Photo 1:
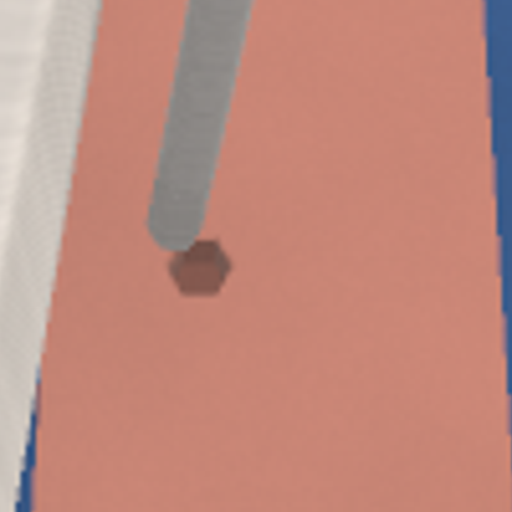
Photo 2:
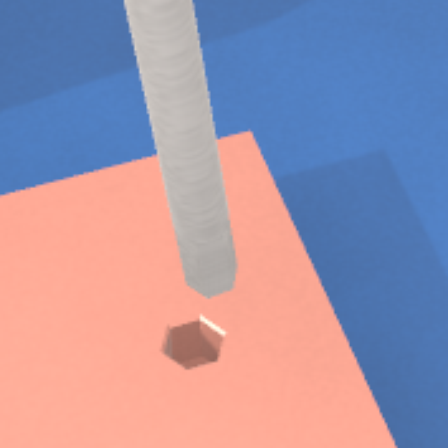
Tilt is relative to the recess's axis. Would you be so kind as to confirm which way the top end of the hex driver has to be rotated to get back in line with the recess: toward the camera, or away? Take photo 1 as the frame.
Toward
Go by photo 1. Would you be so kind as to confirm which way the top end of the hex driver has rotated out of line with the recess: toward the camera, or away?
Away
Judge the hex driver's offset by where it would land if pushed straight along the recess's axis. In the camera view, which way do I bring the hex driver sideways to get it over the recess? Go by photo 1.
To the right
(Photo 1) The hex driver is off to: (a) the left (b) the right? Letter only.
a
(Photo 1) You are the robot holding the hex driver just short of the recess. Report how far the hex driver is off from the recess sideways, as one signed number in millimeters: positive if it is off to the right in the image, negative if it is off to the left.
-2.3 mm
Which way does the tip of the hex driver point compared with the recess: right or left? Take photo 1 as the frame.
Left
